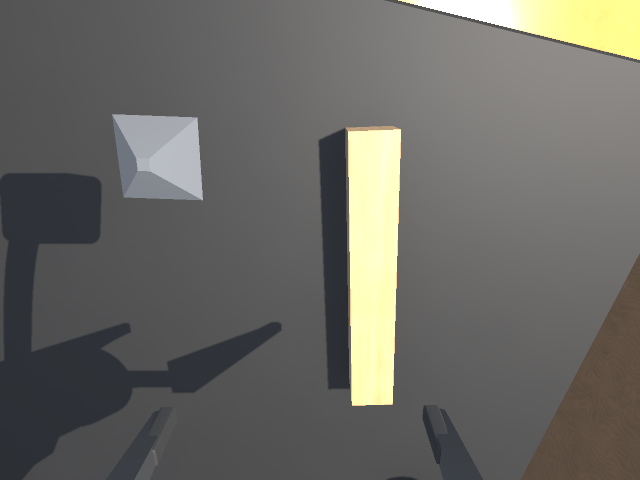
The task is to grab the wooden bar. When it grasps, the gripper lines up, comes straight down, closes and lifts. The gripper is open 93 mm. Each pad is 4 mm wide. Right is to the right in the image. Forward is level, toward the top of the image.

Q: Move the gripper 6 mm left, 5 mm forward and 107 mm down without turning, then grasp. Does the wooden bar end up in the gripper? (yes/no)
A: no

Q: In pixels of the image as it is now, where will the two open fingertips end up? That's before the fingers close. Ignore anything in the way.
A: (224, 279) and (372, 277)

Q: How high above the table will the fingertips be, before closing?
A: 17 mm

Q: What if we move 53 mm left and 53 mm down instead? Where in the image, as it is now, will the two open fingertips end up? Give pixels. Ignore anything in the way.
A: (108, 334) and (291, 332)

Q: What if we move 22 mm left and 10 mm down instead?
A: (132, 394) and (362, 392)

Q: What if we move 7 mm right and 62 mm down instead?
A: (230, 325) and (407, 323)

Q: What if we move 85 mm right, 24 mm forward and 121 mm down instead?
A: (368, 243) and (513, 242)
